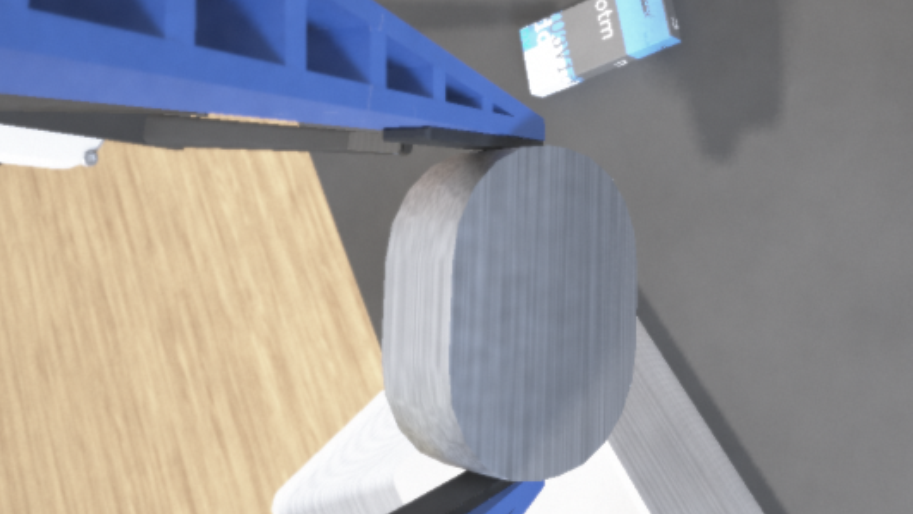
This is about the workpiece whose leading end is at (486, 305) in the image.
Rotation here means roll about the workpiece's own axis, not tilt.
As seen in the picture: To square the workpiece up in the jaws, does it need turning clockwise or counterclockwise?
counterclockwise

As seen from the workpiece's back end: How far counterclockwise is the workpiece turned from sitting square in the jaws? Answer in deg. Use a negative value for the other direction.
-4

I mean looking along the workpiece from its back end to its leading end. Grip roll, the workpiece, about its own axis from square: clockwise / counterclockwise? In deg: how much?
4° clockwise

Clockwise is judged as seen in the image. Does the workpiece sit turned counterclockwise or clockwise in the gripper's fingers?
clockwise
